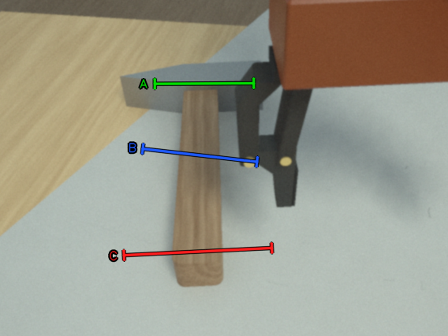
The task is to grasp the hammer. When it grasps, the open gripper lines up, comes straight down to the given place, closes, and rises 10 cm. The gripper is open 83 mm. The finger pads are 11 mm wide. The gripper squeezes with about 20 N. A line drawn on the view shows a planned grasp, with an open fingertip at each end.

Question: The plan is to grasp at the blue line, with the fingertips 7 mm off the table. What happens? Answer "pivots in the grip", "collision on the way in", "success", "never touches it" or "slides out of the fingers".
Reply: pivots in the grip
